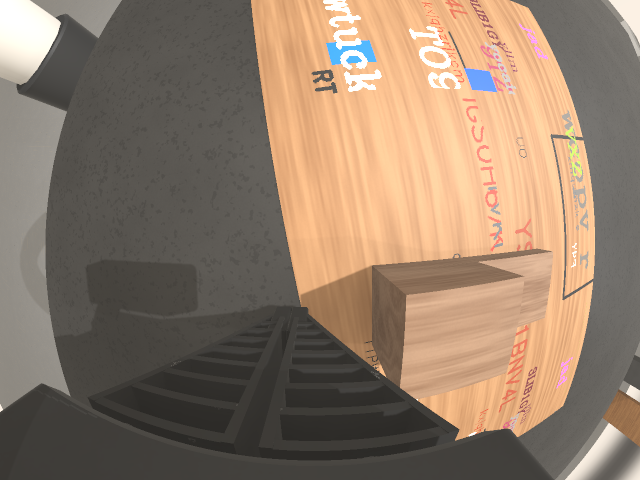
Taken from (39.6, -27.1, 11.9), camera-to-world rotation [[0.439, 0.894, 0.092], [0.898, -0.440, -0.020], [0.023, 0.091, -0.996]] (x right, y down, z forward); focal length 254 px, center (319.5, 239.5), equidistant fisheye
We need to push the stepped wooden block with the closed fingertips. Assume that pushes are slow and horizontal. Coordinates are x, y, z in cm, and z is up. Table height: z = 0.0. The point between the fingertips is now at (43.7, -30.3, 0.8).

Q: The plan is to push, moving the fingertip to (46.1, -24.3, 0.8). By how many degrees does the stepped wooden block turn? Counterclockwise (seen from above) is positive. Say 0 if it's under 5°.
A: 0
